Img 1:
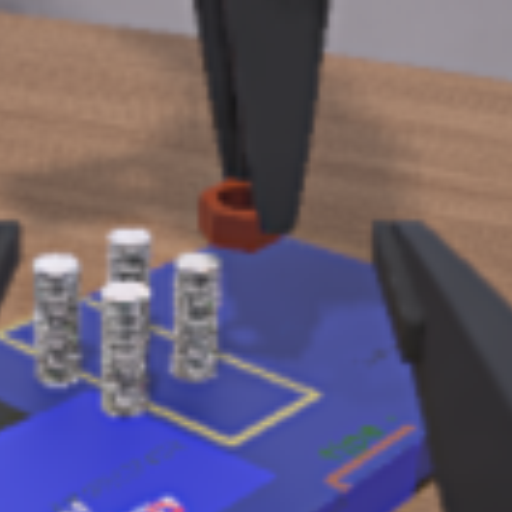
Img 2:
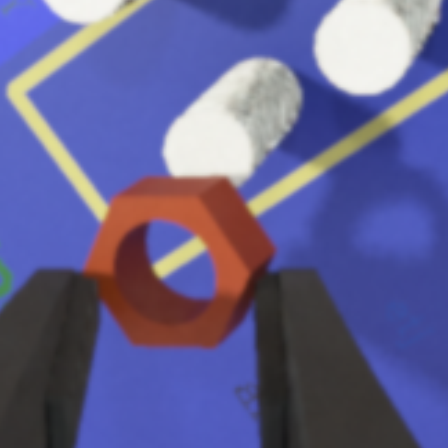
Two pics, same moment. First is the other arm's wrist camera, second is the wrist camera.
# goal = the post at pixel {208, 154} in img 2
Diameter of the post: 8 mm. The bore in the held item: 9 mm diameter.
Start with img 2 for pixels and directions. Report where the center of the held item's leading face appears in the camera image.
[196, 248]
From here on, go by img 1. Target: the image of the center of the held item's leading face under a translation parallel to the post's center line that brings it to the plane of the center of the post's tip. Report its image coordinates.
[237, 258]
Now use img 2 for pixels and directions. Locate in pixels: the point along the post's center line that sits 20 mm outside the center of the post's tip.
[144, 221]
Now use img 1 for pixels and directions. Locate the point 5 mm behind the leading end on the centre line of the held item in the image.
[241, 208]
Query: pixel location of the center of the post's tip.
[198, 260]
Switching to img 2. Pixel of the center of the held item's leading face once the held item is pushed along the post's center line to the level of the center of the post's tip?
[209, 232]
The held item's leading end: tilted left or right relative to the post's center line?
right
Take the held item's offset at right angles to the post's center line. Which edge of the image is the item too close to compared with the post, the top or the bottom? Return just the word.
bottom
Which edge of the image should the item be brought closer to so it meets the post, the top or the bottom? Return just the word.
top
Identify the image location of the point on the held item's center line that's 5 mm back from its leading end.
[172, 266]
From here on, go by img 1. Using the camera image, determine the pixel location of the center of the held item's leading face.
[239, 233]
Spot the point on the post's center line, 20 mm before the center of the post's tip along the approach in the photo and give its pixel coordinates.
[202, 150]
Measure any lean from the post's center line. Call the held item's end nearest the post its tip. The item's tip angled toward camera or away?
away
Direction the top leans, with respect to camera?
Toward the camera.
